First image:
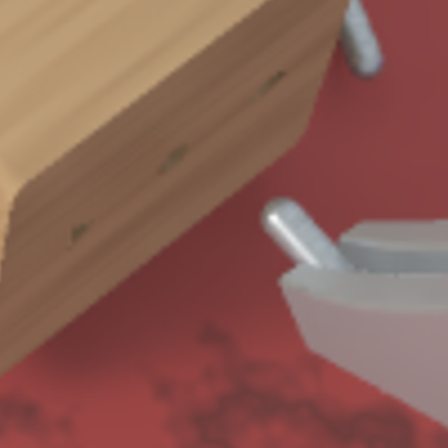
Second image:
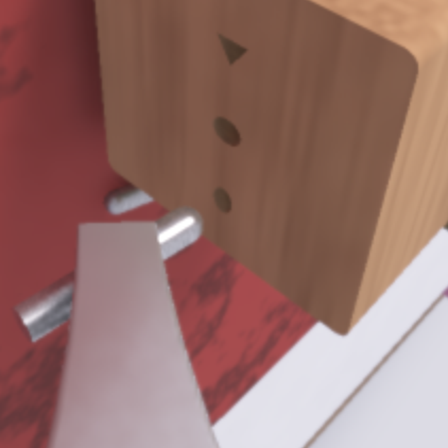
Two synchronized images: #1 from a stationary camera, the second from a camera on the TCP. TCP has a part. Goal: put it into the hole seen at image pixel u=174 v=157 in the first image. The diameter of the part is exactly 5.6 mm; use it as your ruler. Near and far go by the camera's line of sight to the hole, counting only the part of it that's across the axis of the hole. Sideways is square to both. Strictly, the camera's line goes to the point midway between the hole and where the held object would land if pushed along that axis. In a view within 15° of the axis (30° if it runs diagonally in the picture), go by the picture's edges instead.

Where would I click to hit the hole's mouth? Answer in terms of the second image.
(226, 131)
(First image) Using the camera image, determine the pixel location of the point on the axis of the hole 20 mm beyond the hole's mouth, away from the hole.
(276, 253)
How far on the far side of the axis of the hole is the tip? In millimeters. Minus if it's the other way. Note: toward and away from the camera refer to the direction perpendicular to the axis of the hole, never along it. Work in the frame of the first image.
-6.5
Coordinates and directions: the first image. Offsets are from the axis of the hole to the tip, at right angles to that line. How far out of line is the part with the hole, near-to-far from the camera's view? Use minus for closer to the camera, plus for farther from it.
-6.5 mm
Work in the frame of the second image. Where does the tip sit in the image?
(198, 216)
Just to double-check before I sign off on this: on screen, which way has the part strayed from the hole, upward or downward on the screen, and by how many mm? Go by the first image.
Upward, 4.2 mm
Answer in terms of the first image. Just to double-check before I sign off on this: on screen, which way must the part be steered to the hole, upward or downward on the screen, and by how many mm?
Downward, 4.2 mm
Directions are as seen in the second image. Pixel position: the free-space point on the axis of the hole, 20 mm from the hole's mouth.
(143, 201)
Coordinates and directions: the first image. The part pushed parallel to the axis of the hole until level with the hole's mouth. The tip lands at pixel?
(186, 126)
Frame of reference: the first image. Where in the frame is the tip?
(268, 203)
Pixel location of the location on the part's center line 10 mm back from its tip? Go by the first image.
(318, 258)
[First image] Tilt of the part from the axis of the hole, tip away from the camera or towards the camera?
towards
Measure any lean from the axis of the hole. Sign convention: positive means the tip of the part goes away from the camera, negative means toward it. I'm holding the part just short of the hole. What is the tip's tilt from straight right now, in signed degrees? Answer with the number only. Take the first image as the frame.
-9
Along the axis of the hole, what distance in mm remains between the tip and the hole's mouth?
15.9 mm
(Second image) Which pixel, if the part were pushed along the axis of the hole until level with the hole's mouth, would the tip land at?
(263, 158)
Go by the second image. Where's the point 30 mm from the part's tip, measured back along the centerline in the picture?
(32, 318)
